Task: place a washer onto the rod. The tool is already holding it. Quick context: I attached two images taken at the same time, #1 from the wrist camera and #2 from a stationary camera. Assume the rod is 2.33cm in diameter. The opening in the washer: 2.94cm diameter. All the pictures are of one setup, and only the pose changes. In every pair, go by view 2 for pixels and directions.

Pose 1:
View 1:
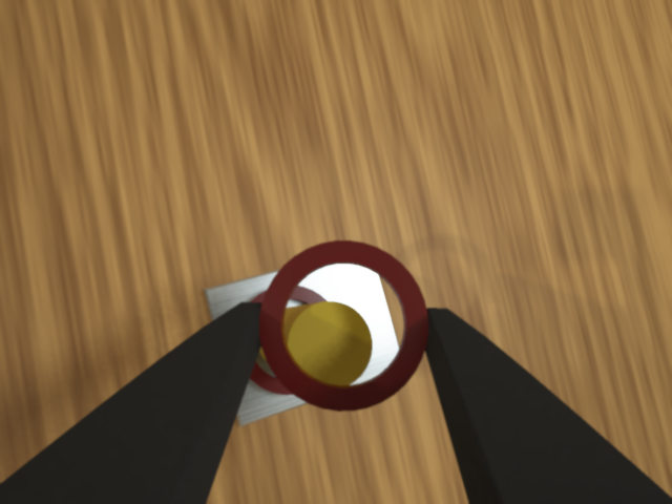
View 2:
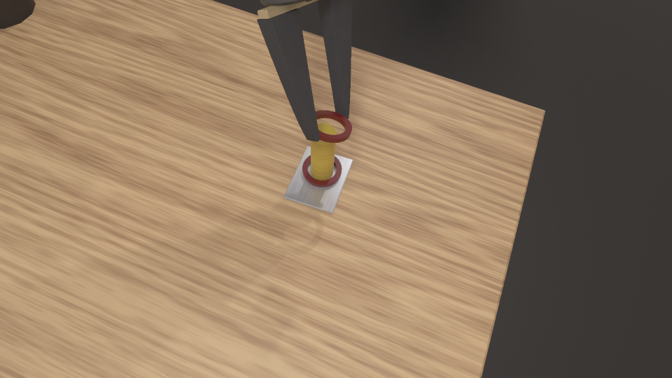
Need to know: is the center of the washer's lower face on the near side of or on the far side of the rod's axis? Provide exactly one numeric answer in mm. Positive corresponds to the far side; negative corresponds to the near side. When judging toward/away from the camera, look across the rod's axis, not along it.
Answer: -3.1
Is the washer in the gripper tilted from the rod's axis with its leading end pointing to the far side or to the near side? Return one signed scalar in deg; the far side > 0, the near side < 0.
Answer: -14
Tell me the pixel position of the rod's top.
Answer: (323, 133)
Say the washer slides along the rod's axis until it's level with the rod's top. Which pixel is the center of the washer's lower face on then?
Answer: (328, 136)
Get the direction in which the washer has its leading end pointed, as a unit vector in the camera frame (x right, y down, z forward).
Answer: [-0.21, 0.69, 0.69]

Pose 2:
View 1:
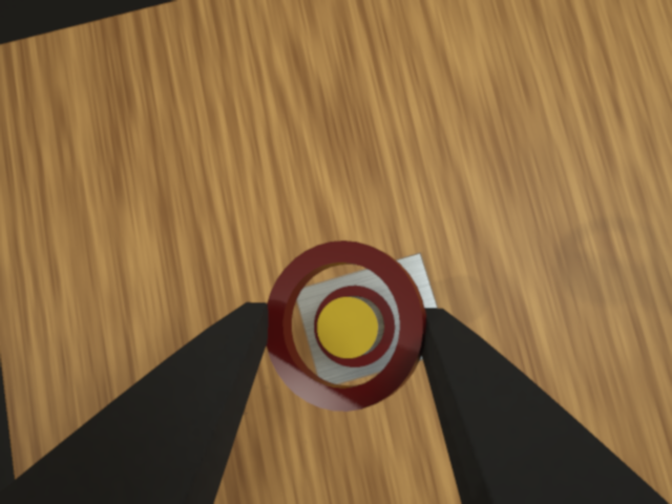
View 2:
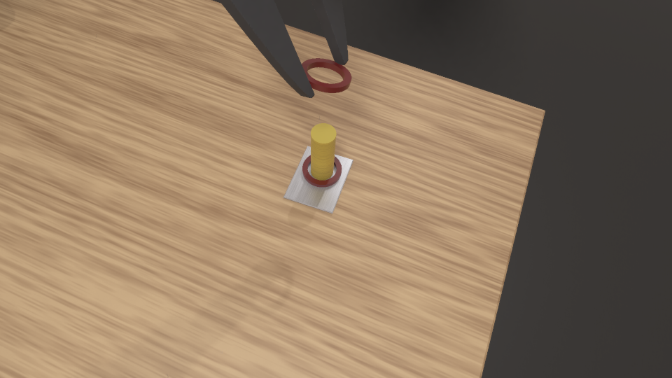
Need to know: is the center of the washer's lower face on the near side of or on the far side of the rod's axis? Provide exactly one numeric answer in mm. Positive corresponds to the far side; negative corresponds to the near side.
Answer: -4.1
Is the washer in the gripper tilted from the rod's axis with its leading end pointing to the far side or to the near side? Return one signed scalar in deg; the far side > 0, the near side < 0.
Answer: -14
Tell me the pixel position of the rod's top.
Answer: (323, 133)
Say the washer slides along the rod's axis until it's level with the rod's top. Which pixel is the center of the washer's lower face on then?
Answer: (322, 136)
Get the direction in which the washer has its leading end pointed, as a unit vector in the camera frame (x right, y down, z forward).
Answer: [-0.21, 0.69, 0.69]

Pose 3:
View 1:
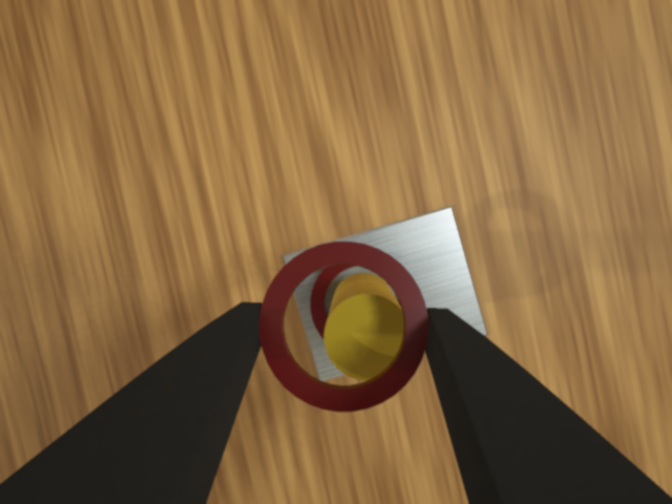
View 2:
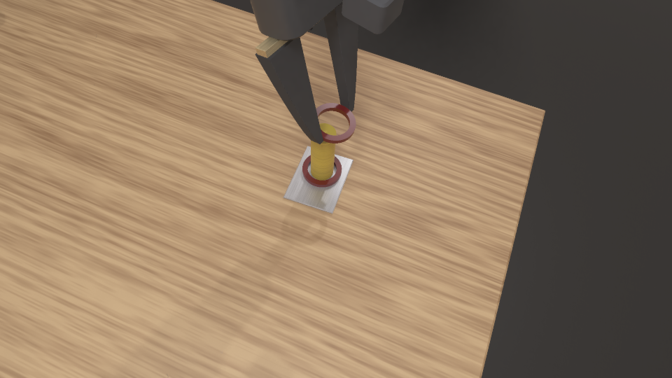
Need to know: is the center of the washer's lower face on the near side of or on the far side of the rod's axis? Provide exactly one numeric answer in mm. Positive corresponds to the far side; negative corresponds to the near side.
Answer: 2.1
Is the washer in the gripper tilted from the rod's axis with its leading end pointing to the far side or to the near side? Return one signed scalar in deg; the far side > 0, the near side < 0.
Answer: 4
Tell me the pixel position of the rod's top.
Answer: (323, 133)
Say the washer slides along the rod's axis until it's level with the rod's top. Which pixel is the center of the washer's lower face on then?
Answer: (332, 131)
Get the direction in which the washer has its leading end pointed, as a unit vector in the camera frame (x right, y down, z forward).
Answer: [-0.15, 0.44, 0.88]
